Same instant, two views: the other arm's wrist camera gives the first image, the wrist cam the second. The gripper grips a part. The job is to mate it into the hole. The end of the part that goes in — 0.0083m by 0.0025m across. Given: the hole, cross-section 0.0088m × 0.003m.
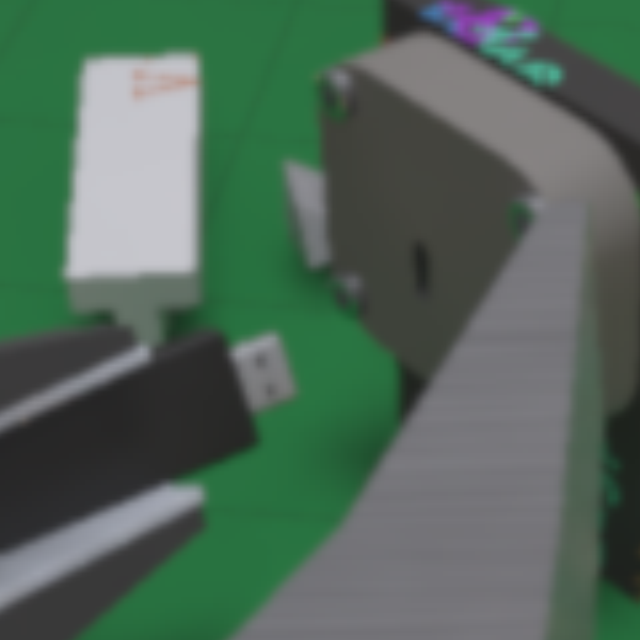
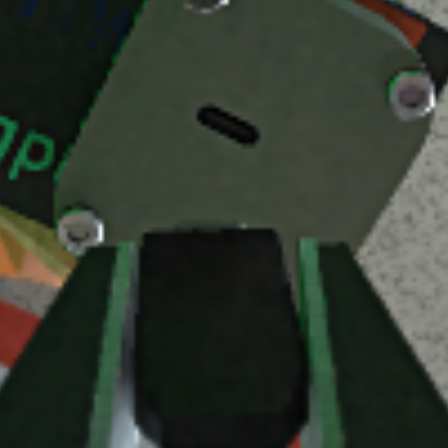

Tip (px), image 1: [284, 365]
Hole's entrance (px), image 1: [422, 271]
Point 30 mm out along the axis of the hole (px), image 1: [221, 363]
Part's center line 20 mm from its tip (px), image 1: [134, 426]
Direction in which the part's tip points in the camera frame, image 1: [0.77, -0.38, 0.51]
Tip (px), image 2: [208, 230]
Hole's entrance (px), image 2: [228, 125]
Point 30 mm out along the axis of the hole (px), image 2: [229, 210]
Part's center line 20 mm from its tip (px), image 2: [214, 303]
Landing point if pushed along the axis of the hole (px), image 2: [210, 159]
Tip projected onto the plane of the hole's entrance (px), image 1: [448, 289]
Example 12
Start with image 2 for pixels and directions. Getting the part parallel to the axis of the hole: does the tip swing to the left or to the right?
Right
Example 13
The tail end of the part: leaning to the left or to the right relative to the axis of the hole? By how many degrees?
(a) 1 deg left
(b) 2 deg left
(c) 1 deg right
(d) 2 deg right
d
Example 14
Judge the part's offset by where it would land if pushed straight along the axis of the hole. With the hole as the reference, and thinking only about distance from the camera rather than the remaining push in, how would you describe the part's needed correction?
Closer to the camera
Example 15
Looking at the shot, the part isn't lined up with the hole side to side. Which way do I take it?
Right
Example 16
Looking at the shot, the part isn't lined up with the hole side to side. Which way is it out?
Left
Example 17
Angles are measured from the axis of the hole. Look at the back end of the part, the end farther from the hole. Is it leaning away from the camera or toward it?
Toward it
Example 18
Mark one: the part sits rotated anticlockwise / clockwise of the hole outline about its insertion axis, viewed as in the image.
anticlockwise
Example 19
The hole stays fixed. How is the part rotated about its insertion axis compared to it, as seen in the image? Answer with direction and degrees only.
counterclockwise 28 degrees
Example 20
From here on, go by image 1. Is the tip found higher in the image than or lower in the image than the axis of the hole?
Lower
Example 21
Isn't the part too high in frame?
No
